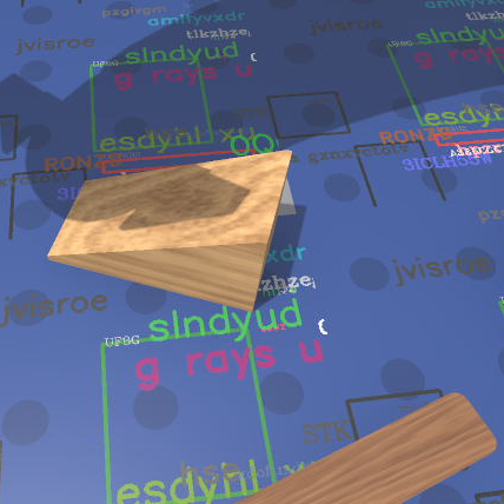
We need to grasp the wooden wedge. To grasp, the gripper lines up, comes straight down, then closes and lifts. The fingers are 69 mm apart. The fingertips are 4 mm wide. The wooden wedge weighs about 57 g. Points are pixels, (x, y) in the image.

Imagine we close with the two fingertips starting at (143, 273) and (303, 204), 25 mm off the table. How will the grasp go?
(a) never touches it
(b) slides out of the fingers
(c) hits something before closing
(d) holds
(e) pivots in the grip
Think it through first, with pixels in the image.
Way in: clear.
The fingers overlap it by 23 mm from their tips.
They meet a corner or a slope.
That's too steep for friction to hold.
Answer: b
